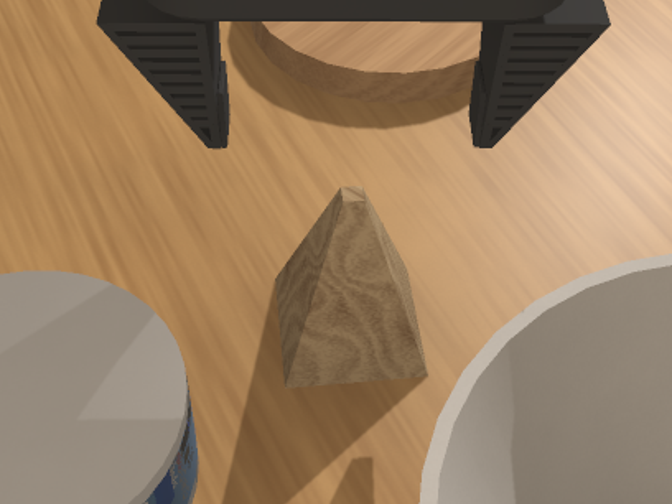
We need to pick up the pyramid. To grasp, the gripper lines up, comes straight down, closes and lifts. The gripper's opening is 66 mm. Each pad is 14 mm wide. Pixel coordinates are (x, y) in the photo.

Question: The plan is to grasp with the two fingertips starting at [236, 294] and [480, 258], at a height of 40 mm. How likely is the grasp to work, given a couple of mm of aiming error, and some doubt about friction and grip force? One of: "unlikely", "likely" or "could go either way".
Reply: unlikely
